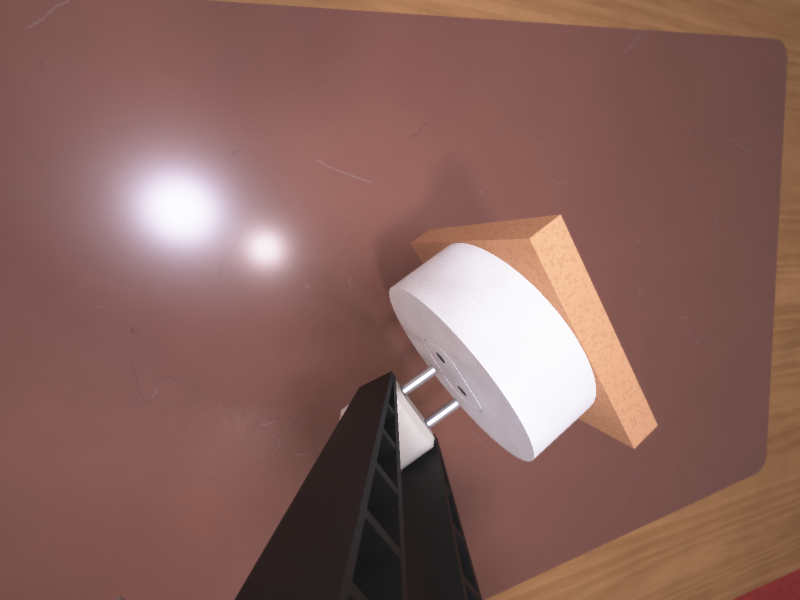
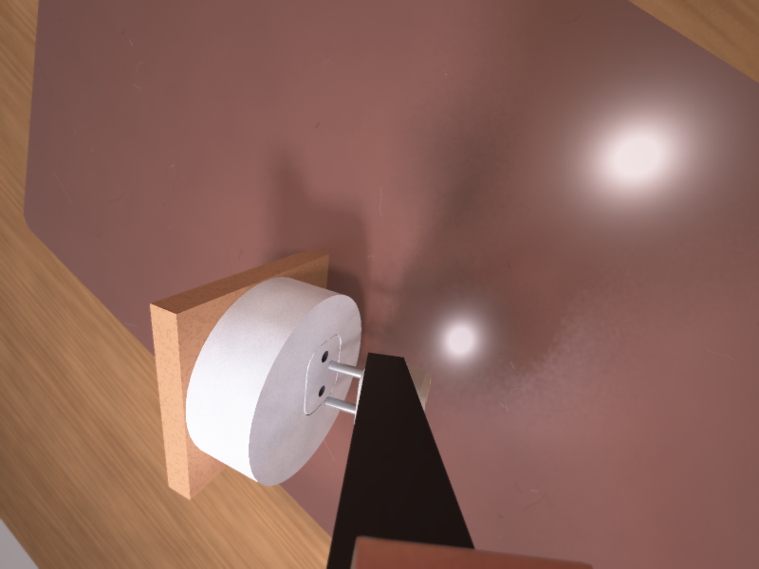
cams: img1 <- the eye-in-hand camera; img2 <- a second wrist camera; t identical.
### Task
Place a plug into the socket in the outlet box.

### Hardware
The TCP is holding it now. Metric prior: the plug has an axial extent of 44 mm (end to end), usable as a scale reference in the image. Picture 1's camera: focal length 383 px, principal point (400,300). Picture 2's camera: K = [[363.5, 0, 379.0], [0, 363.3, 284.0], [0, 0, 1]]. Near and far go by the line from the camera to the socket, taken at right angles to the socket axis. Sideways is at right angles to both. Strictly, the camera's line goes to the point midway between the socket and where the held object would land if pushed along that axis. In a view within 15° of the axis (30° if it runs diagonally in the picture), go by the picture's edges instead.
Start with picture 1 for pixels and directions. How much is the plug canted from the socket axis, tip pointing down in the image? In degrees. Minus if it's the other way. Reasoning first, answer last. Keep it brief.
Tip at (446,385)
20 mm back along its center line: (406,413)
If it were straight, that would be at (408,416)
The difference has a component of 3.3 px up in the image
At about 2.54 px/mm, that's 3.3 / 2.54 = 1.3 mm
Its tail end leans asin(1.3 / 20) = 4° that way, so its tip points down in the image
So: 4
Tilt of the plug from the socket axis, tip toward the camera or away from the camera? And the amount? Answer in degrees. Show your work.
If it were straight, the plug would be seen about 81° from end-on
It's seen about 89° from end-on
Its tail end leans 89 - 81 = 8° away from the camera, so its tip points toward the camera
So: 8° toward
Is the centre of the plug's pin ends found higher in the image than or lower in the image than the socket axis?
lower
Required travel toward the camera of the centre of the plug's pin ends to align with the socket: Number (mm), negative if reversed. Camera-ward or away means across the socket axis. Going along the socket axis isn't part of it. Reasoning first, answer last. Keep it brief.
Picture 1: tip at (446,385), socket at (451,374)
Picture 2: tip at (327,383), socket at (323,374)
Let g be the gap along the axis, d the offset away from picture 1's camera, and s the offset downward in picture 1
s ≈ 2.1 mm
In picture 1 it looks 4.3 mm out along the axis: 0.98 g + 0.18 d = 4.3
In picture 2 it looks 2.8 mm across the axis (down is positive): -0.94 d - 0.33 s = 2.8
Solving: g = 5.1 mm, d = -3.7 mm
So: -3.7
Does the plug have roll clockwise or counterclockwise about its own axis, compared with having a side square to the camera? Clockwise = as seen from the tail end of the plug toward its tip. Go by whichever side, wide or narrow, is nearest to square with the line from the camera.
clockwise
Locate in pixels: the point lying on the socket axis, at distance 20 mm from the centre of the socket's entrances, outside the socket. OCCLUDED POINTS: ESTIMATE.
(414,404)
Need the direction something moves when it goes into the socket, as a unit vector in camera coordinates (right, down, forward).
[0.79, -0.58, 0.20]
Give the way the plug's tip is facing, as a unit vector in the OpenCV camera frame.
[0.82, -0.57, 0.05]
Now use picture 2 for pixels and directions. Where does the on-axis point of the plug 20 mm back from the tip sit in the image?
(370,395)
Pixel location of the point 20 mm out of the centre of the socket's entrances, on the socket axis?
(362,390)
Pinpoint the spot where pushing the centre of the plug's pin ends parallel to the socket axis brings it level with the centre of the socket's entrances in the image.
(318,379)
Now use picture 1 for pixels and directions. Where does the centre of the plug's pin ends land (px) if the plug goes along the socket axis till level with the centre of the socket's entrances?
(456,377)
